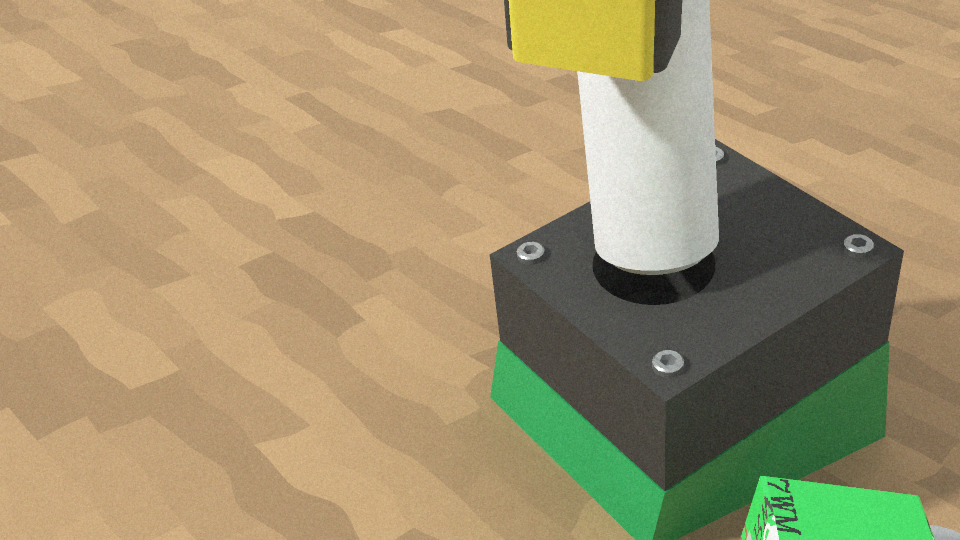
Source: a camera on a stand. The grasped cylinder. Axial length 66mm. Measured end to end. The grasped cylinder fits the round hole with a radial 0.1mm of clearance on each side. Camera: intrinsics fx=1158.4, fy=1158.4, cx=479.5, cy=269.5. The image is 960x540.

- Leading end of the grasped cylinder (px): [657, 249]
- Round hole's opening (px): [653, 263]
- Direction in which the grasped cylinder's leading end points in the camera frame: [0.14, 0.87, 0.48]
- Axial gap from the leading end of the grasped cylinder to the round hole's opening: 3.8 mm
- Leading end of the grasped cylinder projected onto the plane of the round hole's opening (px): [657, 265]
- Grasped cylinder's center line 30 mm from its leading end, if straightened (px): [657, 106]
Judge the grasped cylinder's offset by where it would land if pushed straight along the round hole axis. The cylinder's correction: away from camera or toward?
Away from the camera.
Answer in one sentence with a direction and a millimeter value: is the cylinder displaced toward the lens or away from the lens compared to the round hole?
It is displaced 0.6 mm toward the lens.
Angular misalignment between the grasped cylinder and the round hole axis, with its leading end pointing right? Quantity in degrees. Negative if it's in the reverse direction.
3.5
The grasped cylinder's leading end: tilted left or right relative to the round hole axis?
Right
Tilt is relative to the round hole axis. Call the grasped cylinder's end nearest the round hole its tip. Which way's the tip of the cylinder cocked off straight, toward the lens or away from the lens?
Toward
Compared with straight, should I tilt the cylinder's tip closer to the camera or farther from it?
Farther from the camera.
